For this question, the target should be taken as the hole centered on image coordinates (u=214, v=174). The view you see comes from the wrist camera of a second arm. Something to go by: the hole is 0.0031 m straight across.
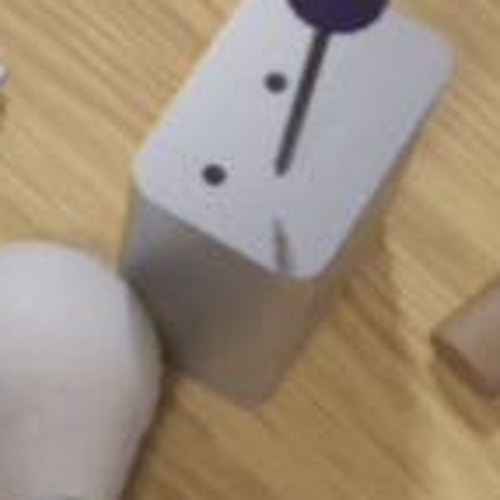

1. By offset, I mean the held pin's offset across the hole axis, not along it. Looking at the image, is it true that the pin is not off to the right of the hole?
No

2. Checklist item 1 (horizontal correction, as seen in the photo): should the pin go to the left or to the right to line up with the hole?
Left
